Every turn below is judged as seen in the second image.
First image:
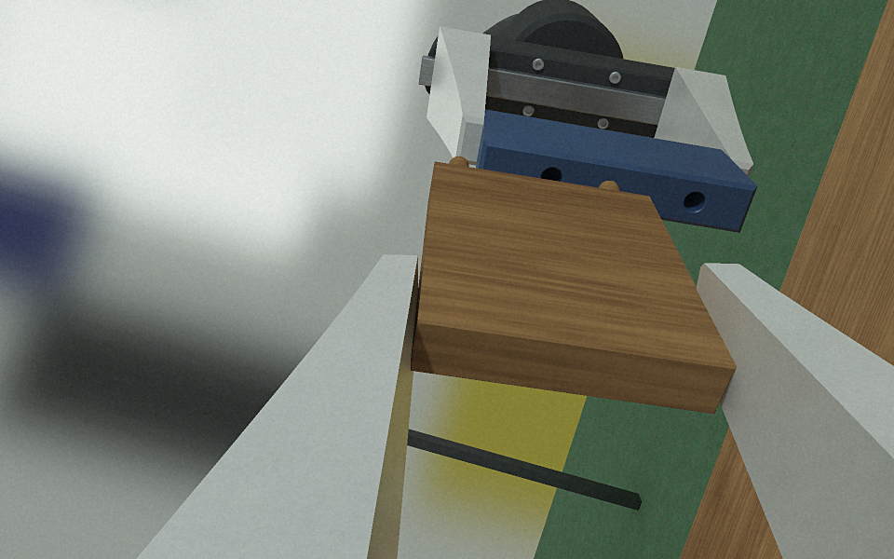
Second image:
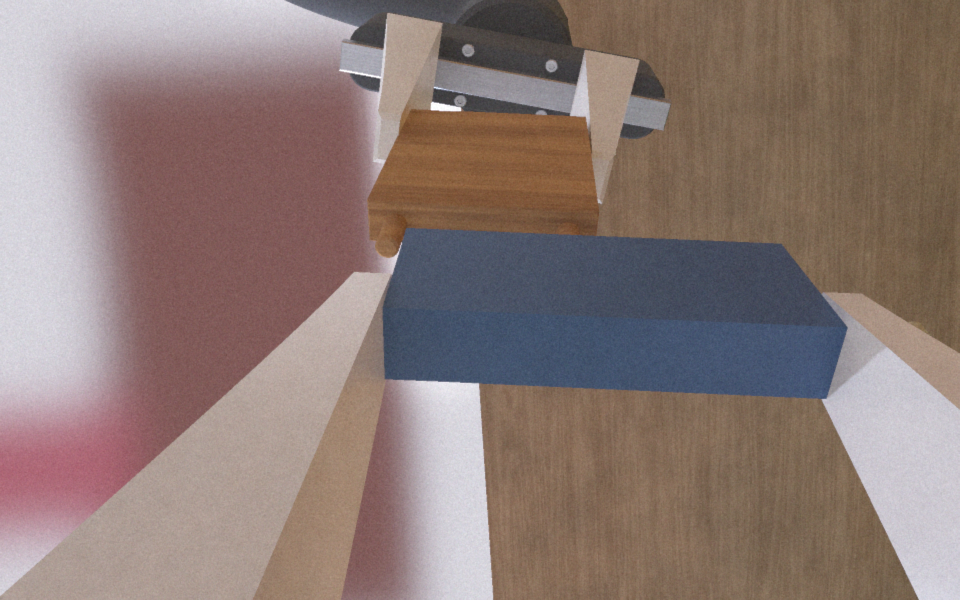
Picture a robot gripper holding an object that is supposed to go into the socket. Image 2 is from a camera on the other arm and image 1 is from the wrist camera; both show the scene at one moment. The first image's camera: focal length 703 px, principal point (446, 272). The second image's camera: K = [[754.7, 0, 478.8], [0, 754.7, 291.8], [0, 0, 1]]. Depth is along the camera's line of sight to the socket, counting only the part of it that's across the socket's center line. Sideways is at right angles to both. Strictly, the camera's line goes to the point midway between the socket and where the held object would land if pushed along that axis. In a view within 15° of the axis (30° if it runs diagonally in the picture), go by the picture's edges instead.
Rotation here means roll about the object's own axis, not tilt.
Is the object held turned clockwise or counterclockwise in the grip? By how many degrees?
counterclockwise, 8°
